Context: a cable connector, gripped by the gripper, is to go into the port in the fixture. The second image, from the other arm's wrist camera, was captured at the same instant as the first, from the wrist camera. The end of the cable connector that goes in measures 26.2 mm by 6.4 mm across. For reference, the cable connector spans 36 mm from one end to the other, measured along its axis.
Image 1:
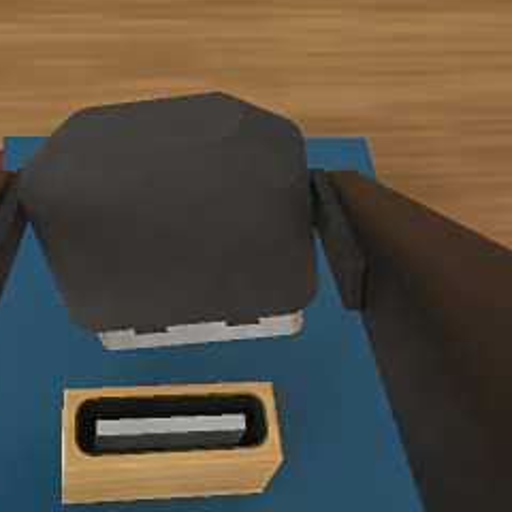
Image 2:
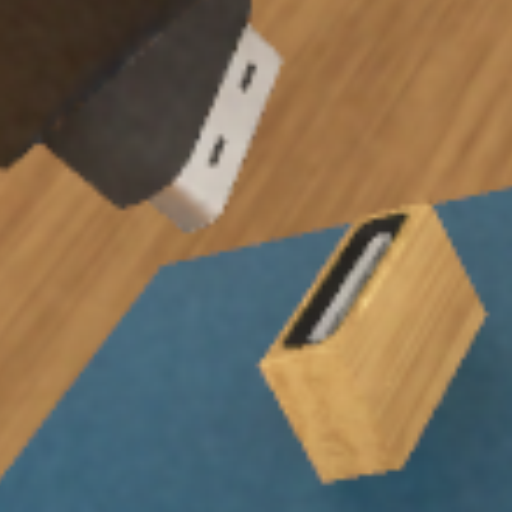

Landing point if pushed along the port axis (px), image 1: (183, 376)
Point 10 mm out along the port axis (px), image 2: (309, 207)
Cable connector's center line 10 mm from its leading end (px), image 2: (173, 87)
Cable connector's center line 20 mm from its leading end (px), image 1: (174, 219)
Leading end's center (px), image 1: (200, 320)
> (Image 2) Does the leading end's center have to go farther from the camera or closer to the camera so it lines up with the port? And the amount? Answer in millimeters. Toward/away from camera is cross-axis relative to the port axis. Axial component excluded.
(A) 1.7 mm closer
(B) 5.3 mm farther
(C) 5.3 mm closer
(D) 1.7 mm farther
C
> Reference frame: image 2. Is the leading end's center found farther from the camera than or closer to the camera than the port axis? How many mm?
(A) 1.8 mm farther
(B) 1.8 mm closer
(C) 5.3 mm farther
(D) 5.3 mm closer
C
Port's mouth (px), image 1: (172, 422)
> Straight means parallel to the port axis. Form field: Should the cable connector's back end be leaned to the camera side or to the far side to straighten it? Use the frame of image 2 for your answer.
The back end should be leaned 6.0° to the far side.
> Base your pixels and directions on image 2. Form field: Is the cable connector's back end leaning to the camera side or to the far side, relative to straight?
The back end leans 6.0° to the camera side.
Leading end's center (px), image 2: (235, 142)
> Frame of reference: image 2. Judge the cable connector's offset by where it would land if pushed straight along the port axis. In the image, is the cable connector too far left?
Yes
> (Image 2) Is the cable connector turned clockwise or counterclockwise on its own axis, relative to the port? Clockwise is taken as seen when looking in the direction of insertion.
Clockwise
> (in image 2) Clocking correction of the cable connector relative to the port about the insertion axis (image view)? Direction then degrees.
CCW 4.7 deg
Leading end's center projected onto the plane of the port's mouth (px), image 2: (307, 278)
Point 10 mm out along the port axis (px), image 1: (180, 397)
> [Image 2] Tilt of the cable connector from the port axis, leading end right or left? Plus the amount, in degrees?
18.3° right
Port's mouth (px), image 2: (346, 279)
